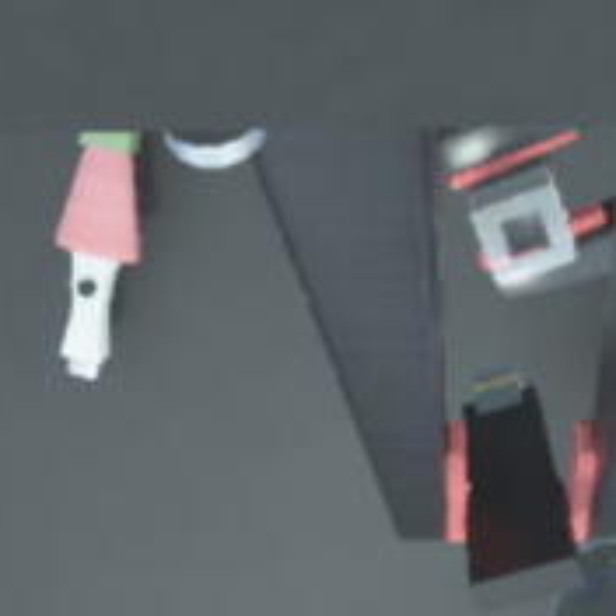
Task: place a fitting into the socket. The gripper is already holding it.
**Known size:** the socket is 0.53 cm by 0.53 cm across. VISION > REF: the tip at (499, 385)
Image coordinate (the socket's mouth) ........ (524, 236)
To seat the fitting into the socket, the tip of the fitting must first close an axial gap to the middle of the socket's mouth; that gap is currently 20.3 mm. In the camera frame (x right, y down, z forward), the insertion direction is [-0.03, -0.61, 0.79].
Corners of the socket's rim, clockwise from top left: (496, 225), (538, 210), (551, 247), (510, 262)
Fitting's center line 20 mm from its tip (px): (513, 485)
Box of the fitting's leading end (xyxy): [472, 360, 526, 408]
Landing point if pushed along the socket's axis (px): (489, 302)
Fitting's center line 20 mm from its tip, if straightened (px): (512, 485)
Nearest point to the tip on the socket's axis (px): (539, 314)

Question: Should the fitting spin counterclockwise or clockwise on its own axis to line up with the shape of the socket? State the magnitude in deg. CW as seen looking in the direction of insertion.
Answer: 2 deg counterclockwise

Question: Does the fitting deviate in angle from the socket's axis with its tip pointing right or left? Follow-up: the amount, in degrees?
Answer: 0 deg

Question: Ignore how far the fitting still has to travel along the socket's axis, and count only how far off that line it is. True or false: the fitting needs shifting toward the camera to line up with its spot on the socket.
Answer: True

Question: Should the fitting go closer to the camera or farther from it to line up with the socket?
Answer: Closer

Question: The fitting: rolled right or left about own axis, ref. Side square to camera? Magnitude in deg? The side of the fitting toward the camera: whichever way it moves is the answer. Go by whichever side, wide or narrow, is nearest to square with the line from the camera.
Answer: 10 deg left

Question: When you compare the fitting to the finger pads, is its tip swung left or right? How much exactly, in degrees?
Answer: 3 deg left

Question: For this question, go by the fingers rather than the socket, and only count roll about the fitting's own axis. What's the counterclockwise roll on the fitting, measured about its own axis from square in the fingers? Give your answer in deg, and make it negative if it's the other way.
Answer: 17
